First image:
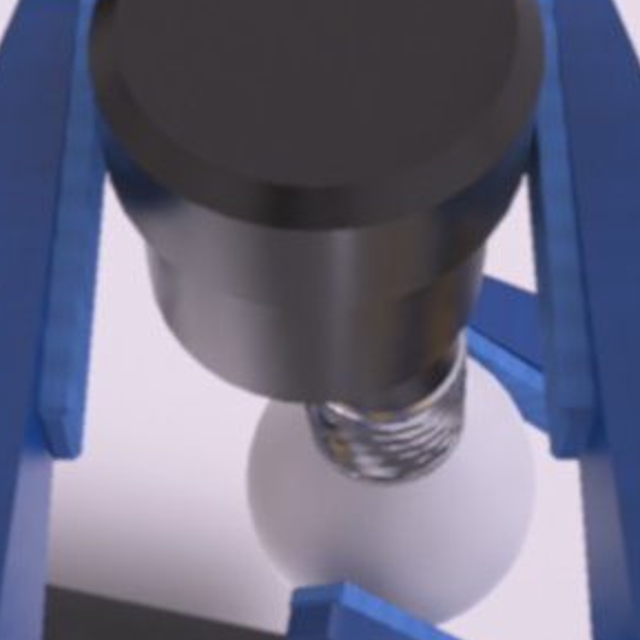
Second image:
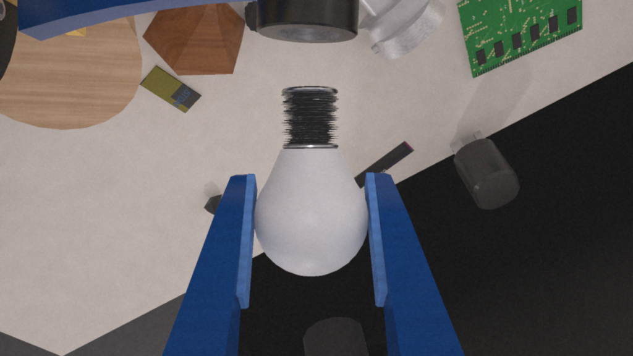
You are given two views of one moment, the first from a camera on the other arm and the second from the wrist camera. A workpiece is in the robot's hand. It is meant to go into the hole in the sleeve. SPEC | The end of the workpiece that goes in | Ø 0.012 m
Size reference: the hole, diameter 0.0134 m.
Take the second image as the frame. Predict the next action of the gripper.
Swing the workpiece's rear end 3° left and 3° away from the camera, pivoting on its leading end. Shift the workpiece 1.0 mm left and 4.3 mm away from the camera. Then guide it straight in.
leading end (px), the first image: (380, 338)
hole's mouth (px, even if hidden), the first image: (315, 254)
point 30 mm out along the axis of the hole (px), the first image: (315, 454)
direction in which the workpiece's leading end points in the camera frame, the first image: [-0.06, -0.57, -0.82]
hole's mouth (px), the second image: (307, 34)
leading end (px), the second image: (309, 89)
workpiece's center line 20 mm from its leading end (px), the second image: (310, 187)
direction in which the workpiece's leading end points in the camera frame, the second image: [-0.01, -1.00, -0.06]
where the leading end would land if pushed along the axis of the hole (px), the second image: (312, 30)
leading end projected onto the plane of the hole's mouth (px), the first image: (386, 251)
